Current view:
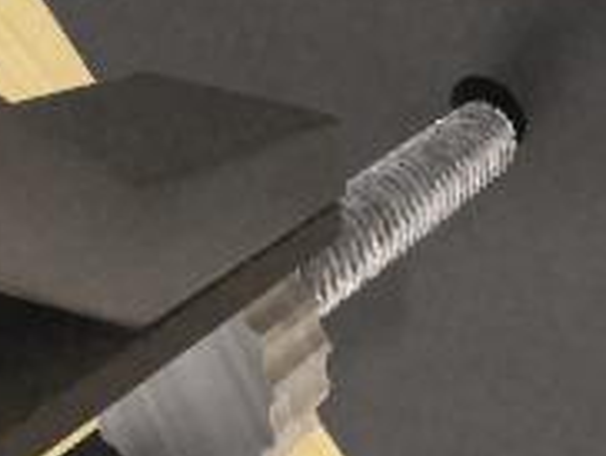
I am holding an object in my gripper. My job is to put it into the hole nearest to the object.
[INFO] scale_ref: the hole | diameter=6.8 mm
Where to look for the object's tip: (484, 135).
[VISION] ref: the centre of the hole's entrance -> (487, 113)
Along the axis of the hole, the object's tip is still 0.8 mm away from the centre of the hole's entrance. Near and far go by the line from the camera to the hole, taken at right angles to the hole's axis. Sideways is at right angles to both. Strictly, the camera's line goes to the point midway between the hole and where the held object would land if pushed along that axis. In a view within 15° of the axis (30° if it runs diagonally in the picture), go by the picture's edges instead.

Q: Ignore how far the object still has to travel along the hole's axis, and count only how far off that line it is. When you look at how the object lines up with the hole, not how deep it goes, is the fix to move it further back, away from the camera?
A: No
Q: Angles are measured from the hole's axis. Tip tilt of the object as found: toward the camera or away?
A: As found, the tip is tilted 12° away from the camera.
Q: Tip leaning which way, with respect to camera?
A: Away from the camera.
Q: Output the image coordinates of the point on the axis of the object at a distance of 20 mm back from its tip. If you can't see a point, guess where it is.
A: (364, 225)
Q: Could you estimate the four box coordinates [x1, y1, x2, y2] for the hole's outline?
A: [450, 75, 525, 151]
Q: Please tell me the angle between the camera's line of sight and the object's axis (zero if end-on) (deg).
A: 31
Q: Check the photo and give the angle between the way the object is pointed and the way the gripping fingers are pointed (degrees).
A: 0
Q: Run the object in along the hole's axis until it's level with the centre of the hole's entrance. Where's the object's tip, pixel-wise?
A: (489, 130)
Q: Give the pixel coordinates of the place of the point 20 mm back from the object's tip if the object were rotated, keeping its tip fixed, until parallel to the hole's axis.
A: (359, 286)
